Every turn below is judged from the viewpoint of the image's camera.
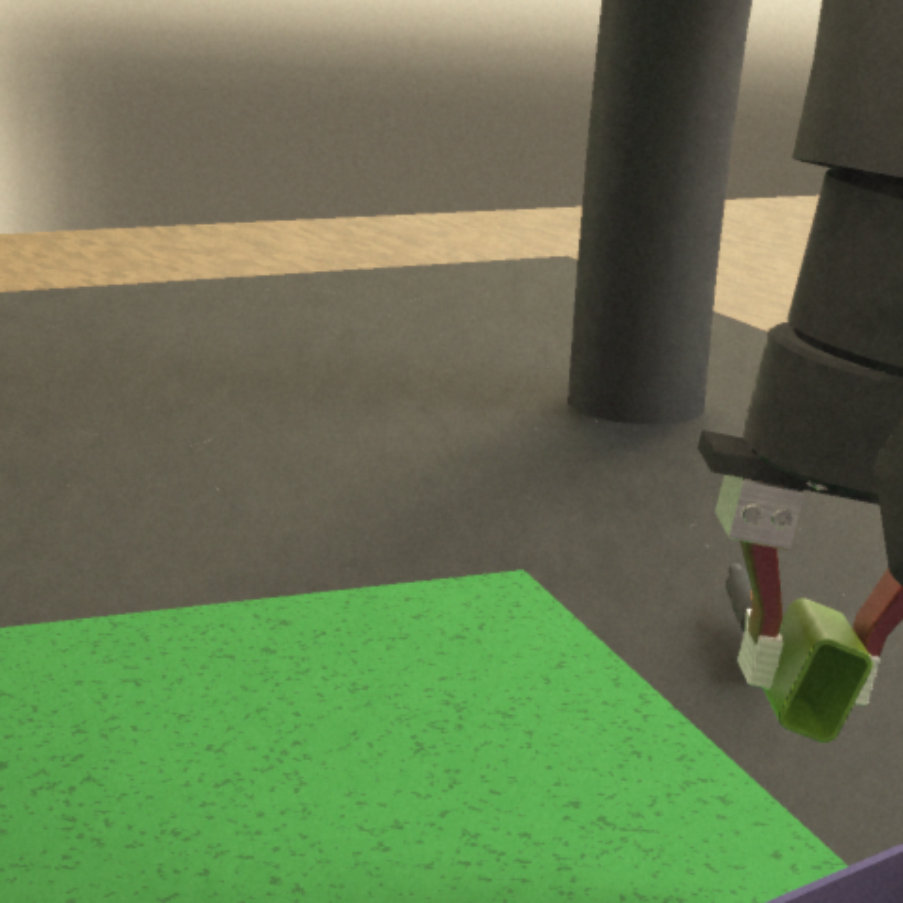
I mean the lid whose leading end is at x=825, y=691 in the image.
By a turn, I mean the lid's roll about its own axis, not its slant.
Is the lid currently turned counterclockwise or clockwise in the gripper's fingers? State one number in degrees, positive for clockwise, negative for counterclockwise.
11

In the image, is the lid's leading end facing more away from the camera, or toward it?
Toward

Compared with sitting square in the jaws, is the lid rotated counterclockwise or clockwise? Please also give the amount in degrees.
Clockwise, 11 degrees
